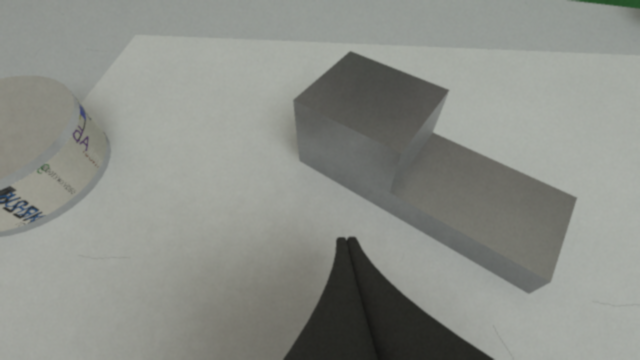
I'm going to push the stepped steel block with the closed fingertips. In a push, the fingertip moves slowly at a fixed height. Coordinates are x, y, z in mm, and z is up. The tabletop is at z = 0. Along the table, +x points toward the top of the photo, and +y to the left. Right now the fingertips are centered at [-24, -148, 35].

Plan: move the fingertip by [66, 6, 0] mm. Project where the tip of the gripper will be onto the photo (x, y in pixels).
[327, 124]

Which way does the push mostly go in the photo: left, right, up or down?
up

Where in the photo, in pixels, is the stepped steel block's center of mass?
[400, 152]

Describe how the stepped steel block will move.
It slides, and turns clockwise by about 10° (seen from above).

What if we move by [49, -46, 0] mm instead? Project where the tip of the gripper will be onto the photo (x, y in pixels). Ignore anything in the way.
[441, 149]

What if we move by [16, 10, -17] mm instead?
[318, 232]
